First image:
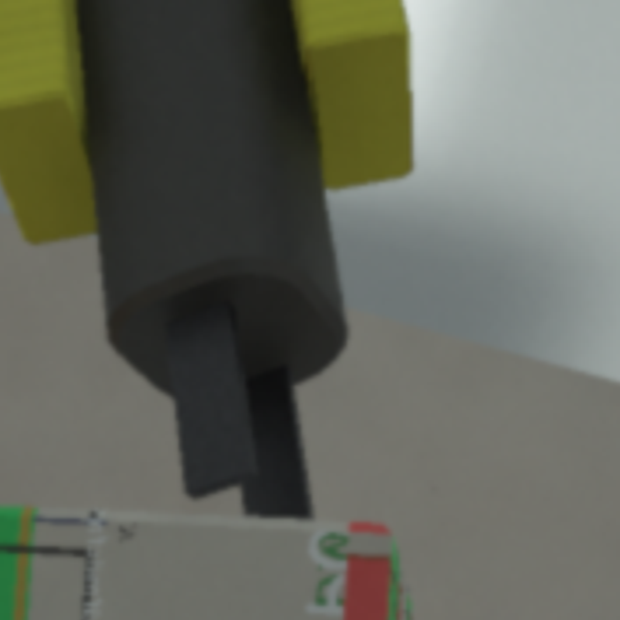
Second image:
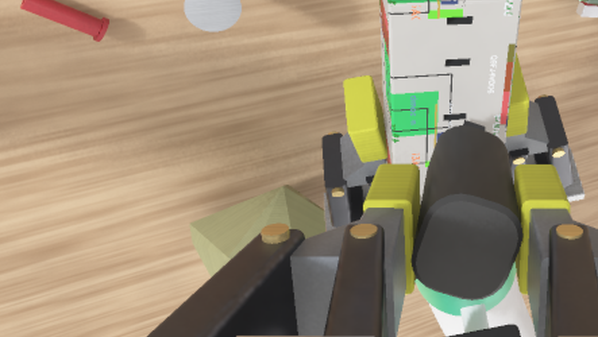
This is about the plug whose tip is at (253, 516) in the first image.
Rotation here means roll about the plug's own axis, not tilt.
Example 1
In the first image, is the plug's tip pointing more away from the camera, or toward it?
Toward
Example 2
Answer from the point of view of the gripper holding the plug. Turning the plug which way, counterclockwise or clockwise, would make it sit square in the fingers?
Counterclockwise
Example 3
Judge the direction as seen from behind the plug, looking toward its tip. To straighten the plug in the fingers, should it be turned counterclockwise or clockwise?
Counterclockwise
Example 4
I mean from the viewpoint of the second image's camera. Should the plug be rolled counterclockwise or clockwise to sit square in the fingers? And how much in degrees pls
18.7° counterclockwise
